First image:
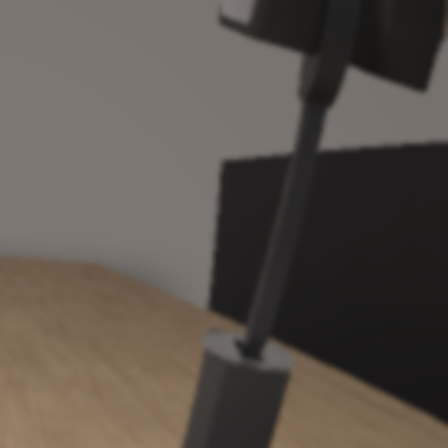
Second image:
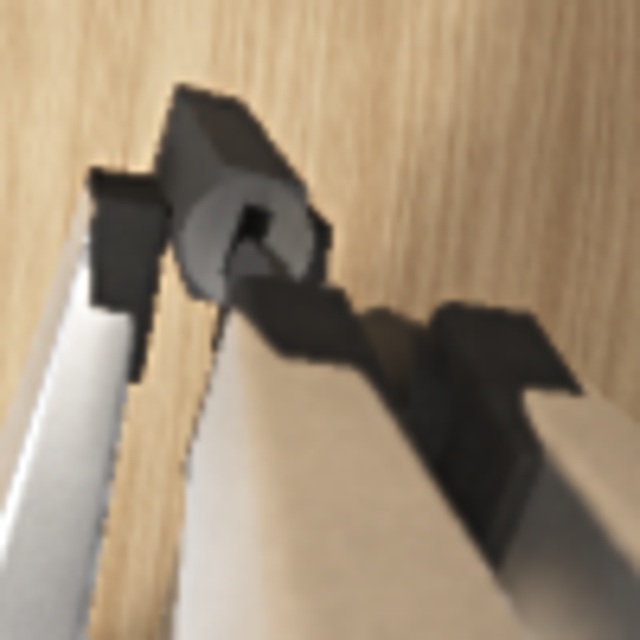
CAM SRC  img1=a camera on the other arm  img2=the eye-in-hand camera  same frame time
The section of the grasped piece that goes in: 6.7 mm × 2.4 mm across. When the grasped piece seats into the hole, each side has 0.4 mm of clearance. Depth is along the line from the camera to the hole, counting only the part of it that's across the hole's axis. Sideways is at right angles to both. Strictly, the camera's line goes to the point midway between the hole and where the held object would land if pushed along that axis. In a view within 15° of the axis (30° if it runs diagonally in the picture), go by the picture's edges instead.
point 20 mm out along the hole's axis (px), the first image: (279, 199)
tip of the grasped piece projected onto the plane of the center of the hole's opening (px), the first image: (250, 354)
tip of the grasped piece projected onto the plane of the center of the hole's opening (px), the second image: (243, 257)
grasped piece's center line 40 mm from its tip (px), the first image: (327, 43)
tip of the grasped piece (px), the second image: (243, 258)
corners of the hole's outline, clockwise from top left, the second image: (243, 202), (275, 210), (251, 283), (220, 275)
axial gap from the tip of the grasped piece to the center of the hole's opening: 0.2 mm
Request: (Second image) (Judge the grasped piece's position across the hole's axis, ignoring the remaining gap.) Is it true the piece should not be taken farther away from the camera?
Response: Yes
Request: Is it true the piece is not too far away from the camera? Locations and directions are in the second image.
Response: No
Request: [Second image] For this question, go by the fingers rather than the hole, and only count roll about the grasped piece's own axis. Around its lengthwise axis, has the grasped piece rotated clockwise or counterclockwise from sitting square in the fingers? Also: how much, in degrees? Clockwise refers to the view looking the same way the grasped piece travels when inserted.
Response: clockwise, 14°
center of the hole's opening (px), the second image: (247, 243)
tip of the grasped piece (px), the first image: (250, 352)
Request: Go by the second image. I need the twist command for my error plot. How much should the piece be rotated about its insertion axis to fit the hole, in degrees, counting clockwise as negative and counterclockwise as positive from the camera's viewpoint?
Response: 9°
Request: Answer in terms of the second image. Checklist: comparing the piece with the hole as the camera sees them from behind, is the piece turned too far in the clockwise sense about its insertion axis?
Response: Yes
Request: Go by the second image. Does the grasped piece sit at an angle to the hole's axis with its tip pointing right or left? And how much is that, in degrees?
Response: left, 3°
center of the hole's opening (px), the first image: (248, 350)
